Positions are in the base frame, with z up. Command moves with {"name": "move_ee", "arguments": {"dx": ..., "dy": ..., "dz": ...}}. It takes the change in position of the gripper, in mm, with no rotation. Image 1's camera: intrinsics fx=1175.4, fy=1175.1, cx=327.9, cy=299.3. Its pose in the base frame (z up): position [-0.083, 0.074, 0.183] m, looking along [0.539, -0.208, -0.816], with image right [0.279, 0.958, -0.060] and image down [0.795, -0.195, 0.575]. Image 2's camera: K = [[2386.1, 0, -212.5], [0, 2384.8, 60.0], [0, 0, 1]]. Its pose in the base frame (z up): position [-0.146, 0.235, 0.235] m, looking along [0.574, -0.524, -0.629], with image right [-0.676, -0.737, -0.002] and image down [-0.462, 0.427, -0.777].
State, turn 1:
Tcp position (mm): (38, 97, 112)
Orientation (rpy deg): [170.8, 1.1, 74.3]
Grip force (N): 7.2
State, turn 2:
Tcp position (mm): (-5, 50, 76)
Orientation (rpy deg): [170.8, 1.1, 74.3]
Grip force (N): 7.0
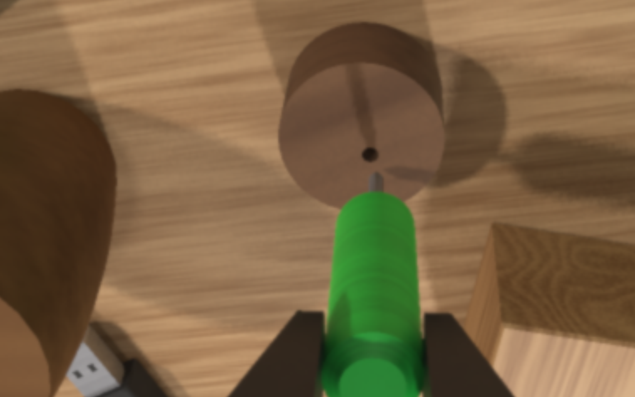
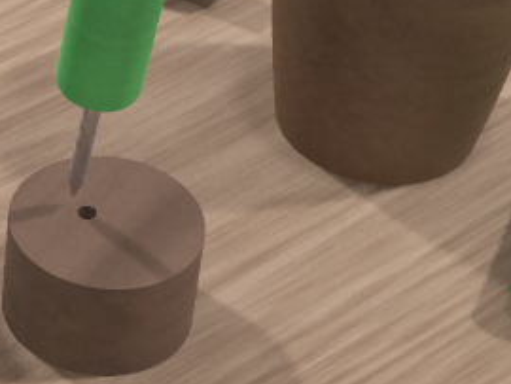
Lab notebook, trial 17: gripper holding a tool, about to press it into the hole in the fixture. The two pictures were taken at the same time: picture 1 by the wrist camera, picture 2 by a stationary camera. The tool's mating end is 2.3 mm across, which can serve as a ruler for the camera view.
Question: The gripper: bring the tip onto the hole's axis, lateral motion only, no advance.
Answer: {"name": "move_ee", "arguments": {"dx": -2, "dy": 0, "dz": 0}}

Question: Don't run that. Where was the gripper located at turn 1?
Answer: (38, 97, 112)

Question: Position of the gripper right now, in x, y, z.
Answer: (-5, 50, 76)
